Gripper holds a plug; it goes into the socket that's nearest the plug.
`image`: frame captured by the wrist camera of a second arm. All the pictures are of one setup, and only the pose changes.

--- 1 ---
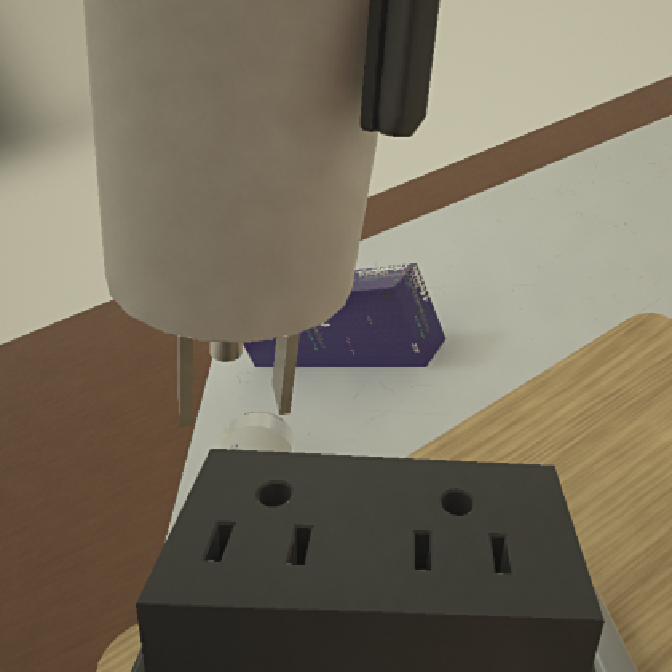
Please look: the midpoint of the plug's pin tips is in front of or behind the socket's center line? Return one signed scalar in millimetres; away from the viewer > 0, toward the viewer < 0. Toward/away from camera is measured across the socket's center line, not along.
-1

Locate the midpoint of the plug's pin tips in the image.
[230, 380]

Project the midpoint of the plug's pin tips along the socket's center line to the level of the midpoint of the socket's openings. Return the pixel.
[237, 528]

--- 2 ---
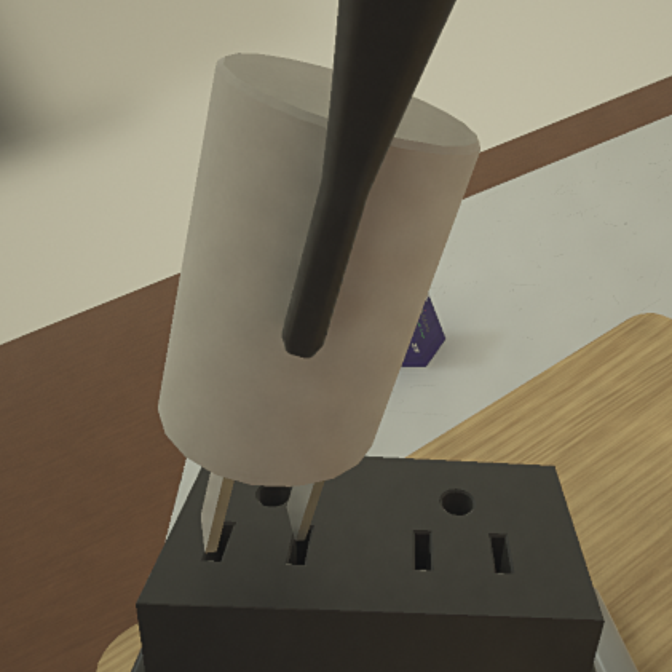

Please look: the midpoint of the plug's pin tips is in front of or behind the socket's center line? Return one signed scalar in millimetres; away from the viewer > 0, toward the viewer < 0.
-4

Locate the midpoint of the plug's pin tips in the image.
[247, 502]

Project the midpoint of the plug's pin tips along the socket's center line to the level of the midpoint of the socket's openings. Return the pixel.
[249, 541]
